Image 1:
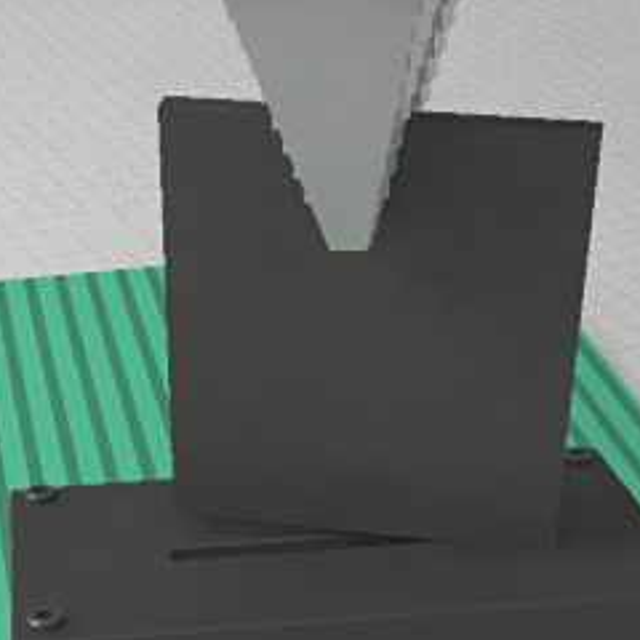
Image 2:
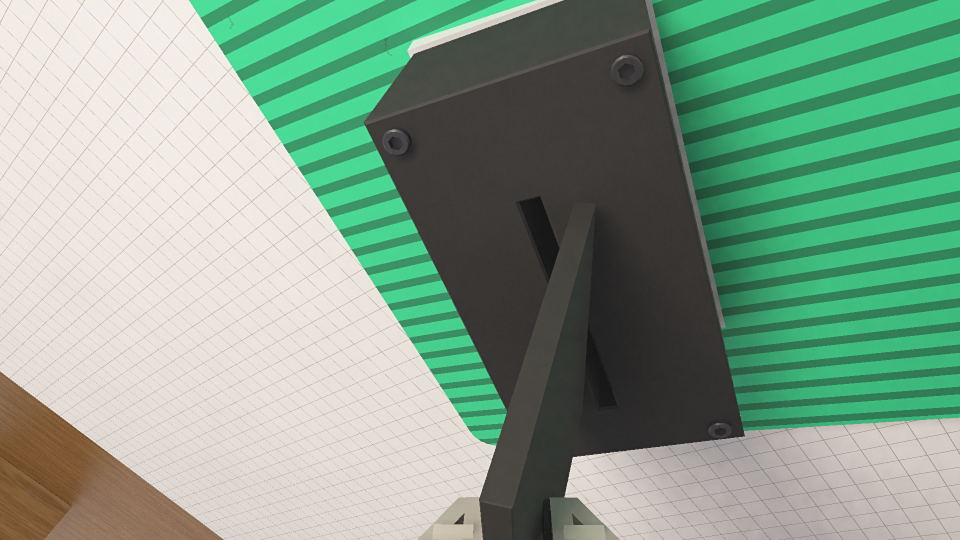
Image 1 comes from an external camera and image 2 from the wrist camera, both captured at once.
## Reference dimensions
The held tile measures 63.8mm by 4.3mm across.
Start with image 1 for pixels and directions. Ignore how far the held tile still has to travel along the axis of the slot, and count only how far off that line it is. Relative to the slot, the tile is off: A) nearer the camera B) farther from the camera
B
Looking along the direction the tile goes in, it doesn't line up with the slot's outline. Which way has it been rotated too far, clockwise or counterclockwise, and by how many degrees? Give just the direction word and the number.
clockwise 19
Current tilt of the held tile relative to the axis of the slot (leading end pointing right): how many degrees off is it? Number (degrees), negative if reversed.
-1
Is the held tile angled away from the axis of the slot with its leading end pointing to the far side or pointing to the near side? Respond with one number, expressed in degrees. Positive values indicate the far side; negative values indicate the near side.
+8
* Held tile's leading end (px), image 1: [362, 525]
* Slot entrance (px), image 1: [363, 539]
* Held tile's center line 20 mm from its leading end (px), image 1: [365, 421]
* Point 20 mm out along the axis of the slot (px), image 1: [364, 427]
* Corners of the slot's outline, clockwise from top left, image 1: [170, 547], [547, 519], [555, 531], [173, 559]
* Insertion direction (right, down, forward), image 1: [0.02, 0.88, 0.47]
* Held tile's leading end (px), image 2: [579, 318]
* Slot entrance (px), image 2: [572, 315]
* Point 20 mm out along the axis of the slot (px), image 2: [569, 375]
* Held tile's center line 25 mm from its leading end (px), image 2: [559, 399]
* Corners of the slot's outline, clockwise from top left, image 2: [518, 203], [540, 198], [617, 406], [599, 409]
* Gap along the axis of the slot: 1.7 mm
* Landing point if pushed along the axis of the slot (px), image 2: [579, 314]
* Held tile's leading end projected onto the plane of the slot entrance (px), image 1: [362, 535]
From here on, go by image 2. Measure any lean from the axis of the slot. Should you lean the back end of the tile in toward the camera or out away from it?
toward
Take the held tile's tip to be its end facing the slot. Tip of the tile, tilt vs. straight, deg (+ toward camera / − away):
2°
